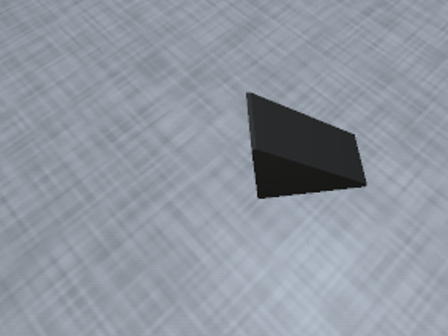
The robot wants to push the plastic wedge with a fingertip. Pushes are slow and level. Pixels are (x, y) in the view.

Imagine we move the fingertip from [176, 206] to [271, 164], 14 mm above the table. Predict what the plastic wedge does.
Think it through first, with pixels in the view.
In the view, it goes mostly right.
The center of mass is at [292, 152].
The push's line passes through the center of mass.
Pushing right, through the center of mass, slides it with almost no turn.
Answer: It slides along with almost no turn.
